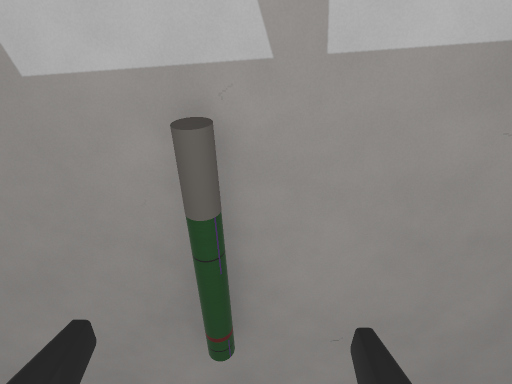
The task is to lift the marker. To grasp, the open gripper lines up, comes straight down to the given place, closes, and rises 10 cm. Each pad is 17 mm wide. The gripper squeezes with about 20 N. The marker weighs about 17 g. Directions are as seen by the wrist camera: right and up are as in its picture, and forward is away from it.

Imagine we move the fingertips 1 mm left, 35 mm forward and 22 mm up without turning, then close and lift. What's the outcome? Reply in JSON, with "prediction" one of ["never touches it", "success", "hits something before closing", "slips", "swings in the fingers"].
{"prediction": "success"}

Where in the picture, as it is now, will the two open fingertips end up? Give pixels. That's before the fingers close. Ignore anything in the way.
(128, 255) and (330, 261)

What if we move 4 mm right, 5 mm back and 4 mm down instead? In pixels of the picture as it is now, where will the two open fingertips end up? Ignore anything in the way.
(96, 348) and (366, 355)

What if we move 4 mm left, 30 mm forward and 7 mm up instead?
(118, 289) and (326, 295)
